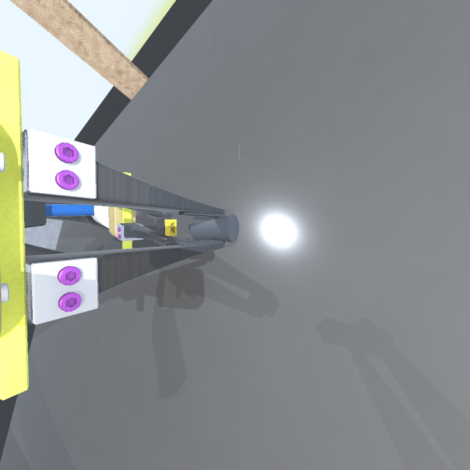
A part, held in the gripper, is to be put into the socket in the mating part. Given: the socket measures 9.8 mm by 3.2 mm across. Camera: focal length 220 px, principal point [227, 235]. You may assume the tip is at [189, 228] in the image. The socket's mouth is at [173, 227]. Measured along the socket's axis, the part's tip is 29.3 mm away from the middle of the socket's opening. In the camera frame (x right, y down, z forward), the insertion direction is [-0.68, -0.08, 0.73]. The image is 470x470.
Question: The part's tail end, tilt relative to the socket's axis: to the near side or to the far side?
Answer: Far side

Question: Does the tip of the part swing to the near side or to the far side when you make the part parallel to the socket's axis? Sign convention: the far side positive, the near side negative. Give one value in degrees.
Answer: 9

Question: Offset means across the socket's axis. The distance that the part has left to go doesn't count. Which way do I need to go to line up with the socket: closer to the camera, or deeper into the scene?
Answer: Deeper into the scene.

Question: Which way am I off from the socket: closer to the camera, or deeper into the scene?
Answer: Closer to the camera.

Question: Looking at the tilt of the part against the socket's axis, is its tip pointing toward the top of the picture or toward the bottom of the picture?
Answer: Down

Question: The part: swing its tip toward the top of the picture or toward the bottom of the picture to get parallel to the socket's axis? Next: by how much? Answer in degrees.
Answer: 4 deg up

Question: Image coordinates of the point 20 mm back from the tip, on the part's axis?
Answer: [210, 228]

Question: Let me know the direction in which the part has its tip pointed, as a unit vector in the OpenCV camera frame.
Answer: [-0.80, -0.02, 0.60]

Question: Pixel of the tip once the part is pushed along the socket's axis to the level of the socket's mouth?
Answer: [169, 226]
